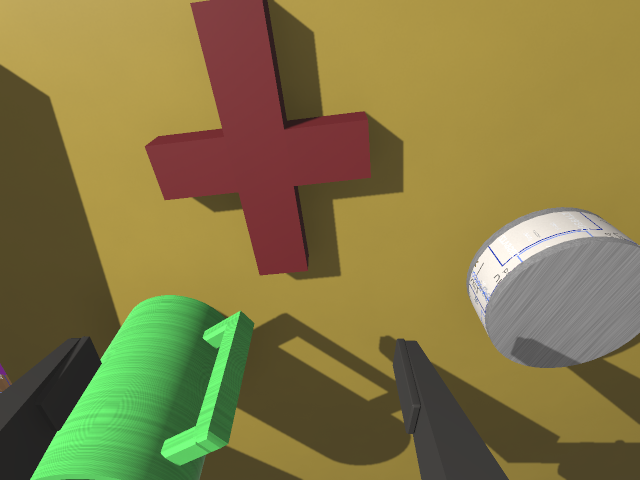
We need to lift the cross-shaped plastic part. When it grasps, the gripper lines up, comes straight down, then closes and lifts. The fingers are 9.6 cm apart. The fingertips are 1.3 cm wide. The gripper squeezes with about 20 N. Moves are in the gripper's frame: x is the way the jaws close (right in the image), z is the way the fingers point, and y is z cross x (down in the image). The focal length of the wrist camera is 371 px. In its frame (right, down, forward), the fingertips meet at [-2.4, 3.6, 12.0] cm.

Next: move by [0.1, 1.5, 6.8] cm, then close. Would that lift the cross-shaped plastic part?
No

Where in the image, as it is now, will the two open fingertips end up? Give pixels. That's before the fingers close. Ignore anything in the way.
[177, 264] and [369, 265]

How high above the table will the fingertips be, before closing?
2.6 cm

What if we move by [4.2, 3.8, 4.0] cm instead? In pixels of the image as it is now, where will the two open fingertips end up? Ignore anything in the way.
[256, 340] and [461, 341]

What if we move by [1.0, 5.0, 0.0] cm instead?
[160, 438] and [404, 440]

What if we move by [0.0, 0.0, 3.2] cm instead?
[138, 287] and [380, 288]

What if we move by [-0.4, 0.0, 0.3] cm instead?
[88, 342] and [379, 344]
